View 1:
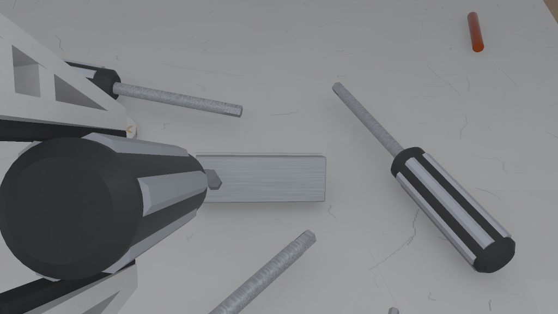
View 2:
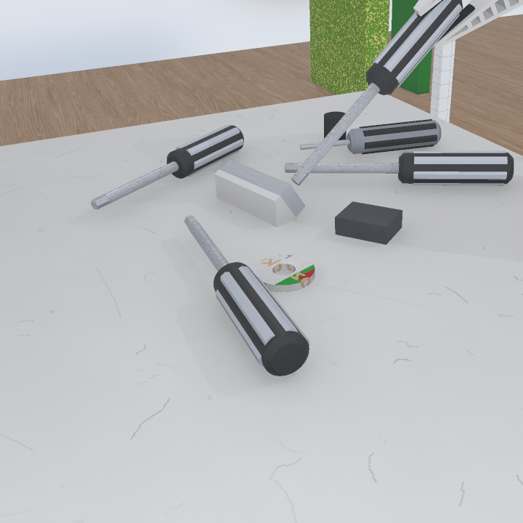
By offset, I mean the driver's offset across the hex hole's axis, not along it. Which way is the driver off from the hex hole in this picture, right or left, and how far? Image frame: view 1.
Left, 1.9 mm
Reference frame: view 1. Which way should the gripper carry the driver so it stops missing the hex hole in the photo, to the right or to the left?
It should carry it to the right.
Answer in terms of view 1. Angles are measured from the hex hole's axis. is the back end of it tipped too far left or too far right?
left
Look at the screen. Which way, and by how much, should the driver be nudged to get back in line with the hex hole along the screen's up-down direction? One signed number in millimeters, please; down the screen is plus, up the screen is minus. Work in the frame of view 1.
+4.2 mm
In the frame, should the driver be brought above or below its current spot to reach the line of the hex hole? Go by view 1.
Below
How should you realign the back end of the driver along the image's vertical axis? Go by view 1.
Tilt it down
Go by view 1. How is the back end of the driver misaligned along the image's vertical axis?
Tilted up
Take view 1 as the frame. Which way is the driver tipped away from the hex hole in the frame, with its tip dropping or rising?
dropping
